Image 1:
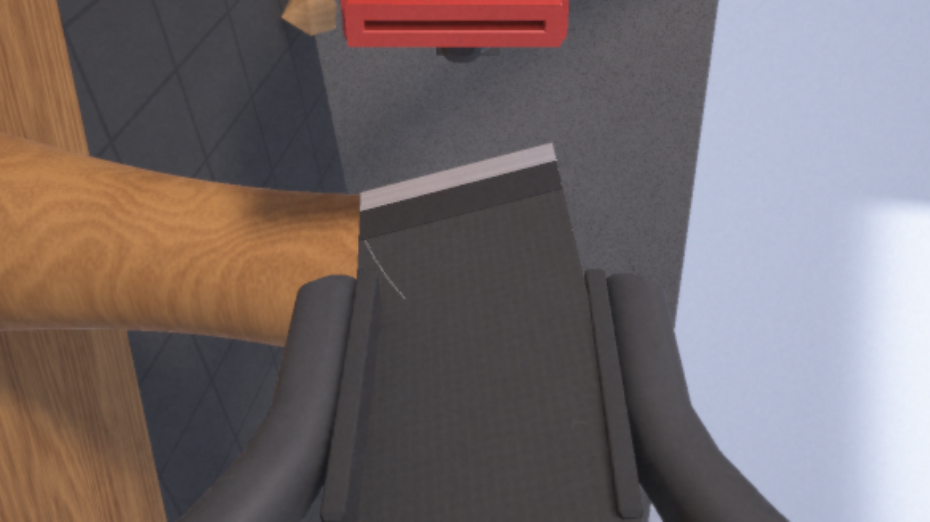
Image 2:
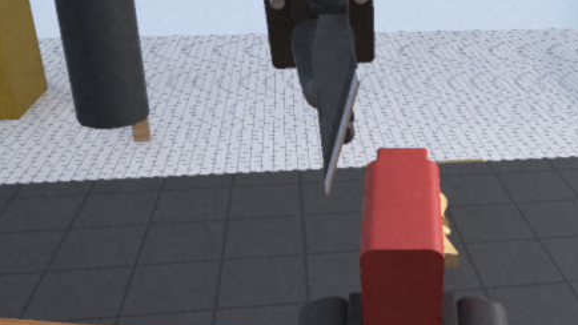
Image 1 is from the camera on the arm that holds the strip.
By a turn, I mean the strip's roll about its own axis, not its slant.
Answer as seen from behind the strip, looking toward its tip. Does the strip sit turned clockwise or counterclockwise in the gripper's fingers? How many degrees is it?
15.2° counterclockwise
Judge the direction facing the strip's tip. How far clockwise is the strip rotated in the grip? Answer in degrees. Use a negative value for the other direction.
15.2
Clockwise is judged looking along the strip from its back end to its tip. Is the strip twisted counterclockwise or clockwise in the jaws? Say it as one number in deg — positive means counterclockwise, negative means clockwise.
15.2
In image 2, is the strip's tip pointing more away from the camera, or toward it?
Toward
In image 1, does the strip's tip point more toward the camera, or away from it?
Away
